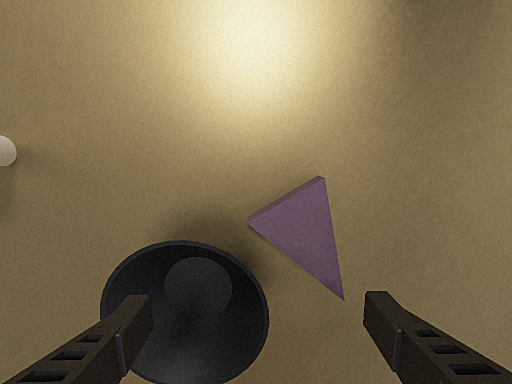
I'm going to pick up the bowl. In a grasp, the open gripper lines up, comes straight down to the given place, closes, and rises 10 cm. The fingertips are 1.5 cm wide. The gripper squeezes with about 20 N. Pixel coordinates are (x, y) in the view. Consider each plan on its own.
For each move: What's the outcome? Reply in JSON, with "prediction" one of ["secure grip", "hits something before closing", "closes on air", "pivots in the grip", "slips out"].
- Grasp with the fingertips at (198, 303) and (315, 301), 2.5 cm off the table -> {"prediction": "pivots in the grip"}
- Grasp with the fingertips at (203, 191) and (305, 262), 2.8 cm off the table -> {"prediction": "closes on air"}
